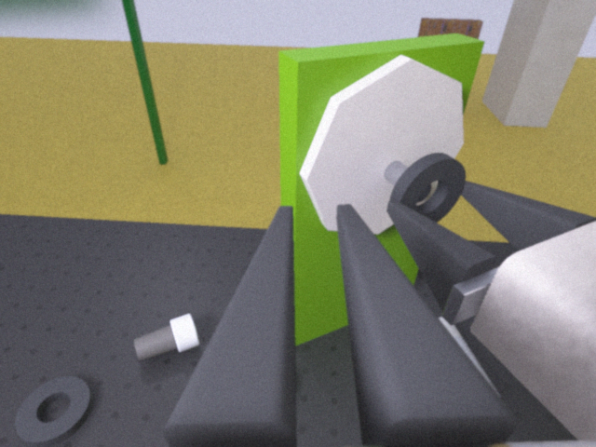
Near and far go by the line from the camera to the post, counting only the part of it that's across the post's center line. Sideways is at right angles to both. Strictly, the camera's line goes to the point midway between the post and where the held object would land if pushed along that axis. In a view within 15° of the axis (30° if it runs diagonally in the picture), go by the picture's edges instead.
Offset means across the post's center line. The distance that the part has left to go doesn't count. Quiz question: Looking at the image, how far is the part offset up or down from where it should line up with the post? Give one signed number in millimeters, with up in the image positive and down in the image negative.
+1 mm
